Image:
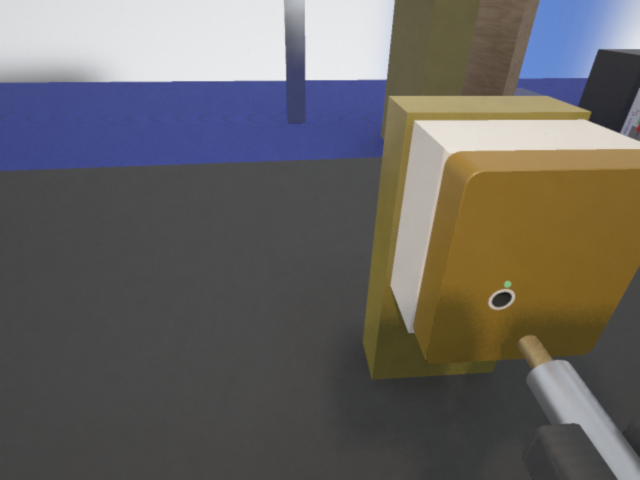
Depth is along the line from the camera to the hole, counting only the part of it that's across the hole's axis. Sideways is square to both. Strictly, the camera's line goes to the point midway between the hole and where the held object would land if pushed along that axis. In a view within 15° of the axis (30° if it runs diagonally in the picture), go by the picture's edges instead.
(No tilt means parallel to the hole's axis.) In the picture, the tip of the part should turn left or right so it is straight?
left
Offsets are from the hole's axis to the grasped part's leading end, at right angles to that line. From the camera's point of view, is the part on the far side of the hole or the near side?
The far side
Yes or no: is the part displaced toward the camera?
No
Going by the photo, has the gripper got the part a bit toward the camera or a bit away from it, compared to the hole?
A bit away from the camera, 4.4 mm.
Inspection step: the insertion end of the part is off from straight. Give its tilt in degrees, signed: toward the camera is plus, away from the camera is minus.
2°
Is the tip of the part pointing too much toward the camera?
Yes
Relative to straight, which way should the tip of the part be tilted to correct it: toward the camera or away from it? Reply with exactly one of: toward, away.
away
